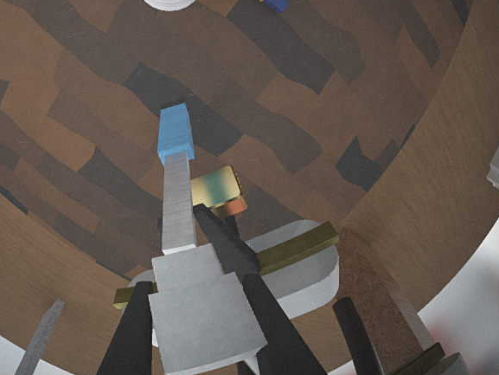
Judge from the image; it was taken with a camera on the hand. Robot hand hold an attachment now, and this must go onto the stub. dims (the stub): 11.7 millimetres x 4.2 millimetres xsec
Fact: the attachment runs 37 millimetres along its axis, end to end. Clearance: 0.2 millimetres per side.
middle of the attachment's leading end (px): [184, 260]
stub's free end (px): [179, 250]
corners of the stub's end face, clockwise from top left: [161, 250], [194, 243], [197, 250], [166, 256]
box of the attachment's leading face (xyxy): [150, 242, 213, 275]
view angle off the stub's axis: 55°
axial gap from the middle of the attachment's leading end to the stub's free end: 6 mm
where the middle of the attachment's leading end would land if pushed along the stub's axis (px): [183, 247]
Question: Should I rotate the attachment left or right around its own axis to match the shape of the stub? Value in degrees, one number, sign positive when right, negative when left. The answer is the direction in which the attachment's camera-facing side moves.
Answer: -10
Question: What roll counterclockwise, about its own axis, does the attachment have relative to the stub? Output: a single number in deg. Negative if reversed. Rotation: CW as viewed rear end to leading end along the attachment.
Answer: -10
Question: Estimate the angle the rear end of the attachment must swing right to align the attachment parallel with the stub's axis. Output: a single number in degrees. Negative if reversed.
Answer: -11
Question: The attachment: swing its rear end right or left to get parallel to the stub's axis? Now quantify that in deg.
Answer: 11° left
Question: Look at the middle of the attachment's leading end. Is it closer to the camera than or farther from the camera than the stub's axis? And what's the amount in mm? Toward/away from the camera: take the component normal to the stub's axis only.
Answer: 2 mm closer
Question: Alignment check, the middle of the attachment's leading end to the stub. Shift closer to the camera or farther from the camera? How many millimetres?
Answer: 2 mm farther
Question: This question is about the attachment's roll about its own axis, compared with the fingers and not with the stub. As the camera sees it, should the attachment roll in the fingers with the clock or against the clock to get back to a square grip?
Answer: with the clock
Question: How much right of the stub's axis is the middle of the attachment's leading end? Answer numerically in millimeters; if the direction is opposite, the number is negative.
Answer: 1
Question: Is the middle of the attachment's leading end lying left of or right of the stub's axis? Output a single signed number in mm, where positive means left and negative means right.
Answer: -1
